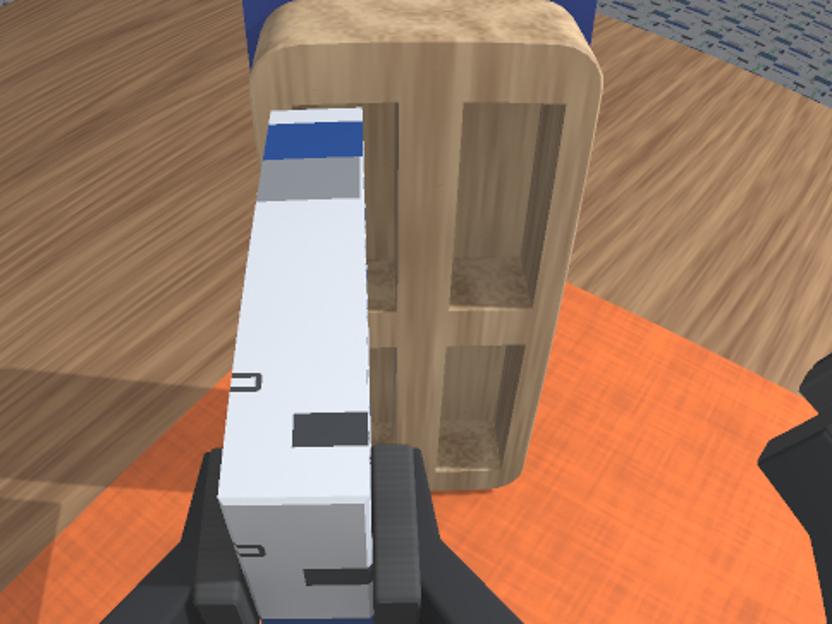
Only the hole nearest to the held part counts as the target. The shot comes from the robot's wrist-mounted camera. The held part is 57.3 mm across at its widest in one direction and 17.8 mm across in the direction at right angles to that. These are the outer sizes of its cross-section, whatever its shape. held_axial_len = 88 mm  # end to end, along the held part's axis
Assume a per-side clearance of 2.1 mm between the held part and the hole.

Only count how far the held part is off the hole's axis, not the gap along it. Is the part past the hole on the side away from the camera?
No
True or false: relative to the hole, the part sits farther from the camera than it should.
False
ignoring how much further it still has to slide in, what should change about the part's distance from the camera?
make it farther
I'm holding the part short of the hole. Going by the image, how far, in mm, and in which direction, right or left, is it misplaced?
6 mm, left
